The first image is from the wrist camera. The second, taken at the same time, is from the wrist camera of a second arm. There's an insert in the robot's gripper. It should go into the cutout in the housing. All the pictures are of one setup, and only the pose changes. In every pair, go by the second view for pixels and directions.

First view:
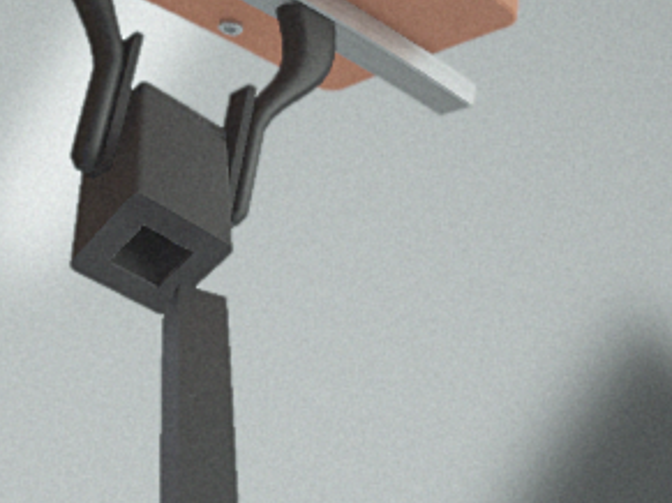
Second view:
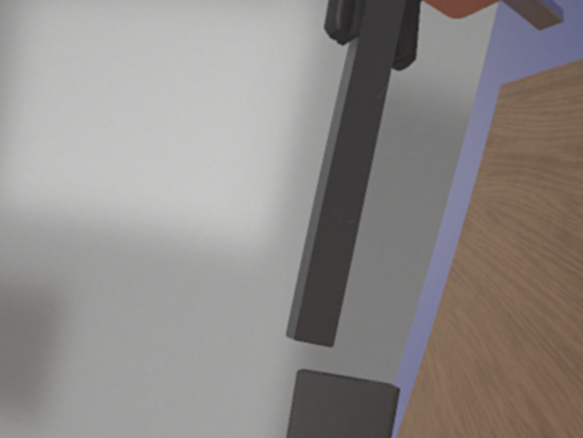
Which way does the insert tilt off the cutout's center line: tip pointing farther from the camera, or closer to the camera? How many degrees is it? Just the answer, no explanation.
Farther, 4°

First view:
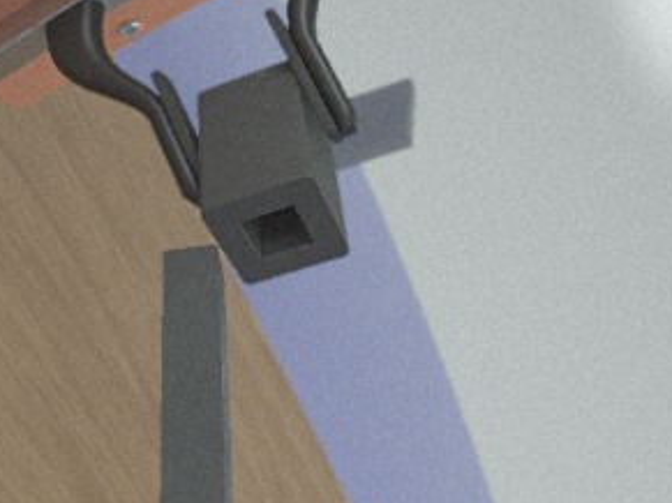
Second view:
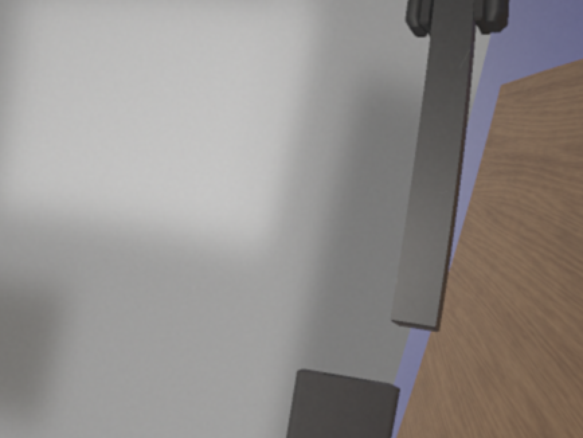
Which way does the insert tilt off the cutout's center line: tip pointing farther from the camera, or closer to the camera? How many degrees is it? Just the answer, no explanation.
0°

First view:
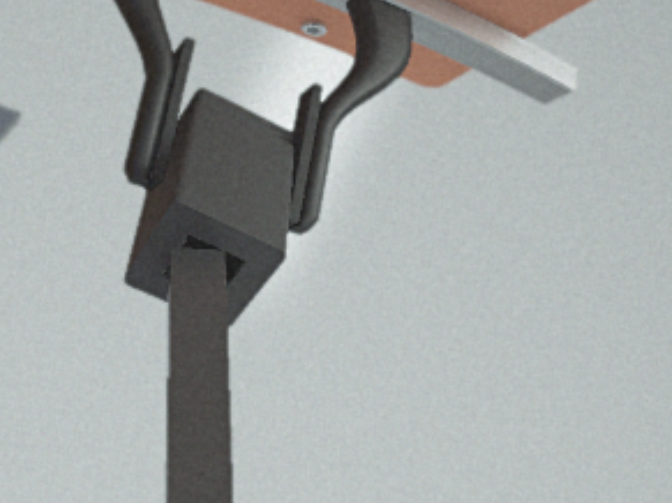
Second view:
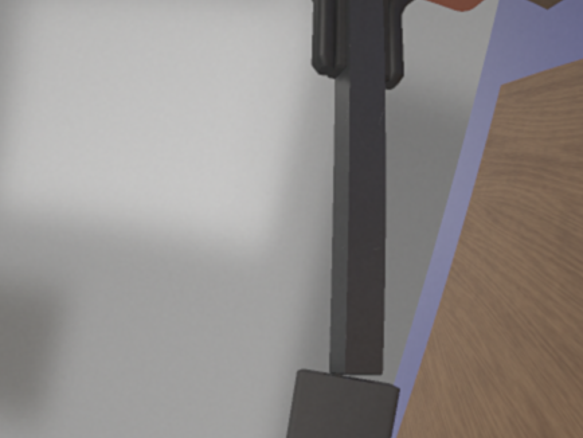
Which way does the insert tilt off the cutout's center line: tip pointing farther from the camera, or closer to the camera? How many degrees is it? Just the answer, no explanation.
0°

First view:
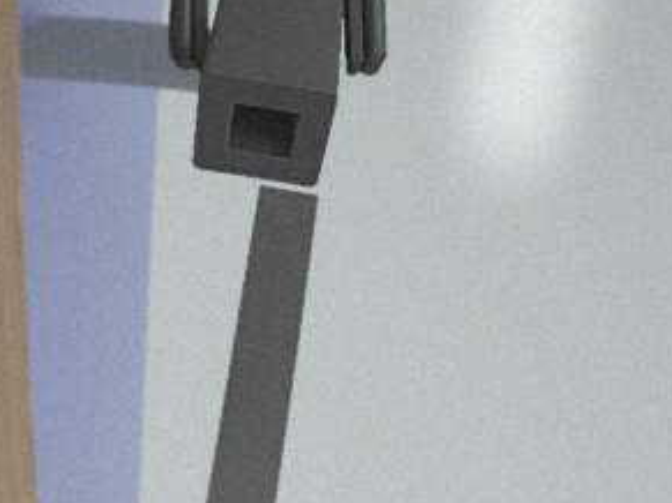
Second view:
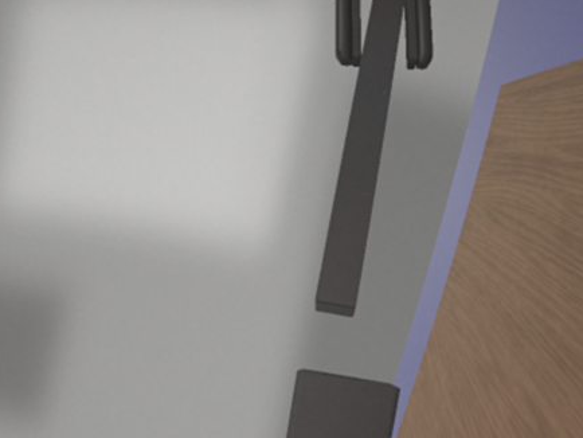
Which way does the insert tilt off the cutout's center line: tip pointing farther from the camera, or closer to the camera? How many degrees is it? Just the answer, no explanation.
Closer, 10°
